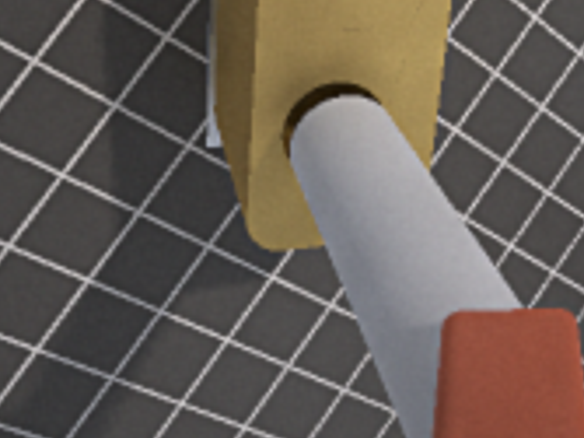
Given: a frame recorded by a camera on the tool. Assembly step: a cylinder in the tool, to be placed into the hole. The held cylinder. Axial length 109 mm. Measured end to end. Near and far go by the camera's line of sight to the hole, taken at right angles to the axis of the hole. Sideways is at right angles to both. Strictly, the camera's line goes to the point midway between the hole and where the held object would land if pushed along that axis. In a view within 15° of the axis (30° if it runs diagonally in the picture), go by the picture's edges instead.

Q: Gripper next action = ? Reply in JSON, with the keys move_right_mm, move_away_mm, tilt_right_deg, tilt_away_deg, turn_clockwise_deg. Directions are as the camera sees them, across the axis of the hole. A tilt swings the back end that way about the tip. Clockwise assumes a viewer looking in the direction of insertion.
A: {"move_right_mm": 0.0, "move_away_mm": 0.1, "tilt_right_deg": 0, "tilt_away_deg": 0, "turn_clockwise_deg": 0}
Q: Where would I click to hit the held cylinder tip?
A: (343, 144)
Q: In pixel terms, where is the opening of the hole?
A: (335, 130)
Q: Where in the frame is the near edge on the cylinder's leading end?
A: (320, 104)
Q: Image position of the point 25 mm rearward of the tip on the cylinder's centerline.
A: (376, 204)
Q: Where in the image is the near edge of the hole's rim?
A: (312, 90)
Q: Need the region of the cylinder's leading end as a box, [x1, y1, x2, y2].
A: [289, 96, 394, 192]
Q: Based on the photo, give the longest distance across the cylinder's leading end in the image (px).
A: 109
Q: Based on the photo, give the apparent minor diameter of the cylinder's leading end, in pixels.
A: 90
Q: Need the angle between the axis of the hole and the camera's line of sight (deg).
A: 30
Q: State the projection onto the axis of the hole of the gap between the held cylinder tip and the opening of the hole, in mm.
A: 7.4
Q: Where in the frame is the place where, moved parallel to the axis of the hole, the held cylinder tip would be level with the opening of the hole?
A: (335, 130)
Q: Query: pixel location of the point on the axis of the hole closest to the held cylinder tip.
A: (343, 145)
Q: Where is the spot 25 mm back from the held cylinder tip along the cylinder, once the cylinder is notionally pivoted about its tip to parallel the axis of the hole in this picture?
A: (377, 204)
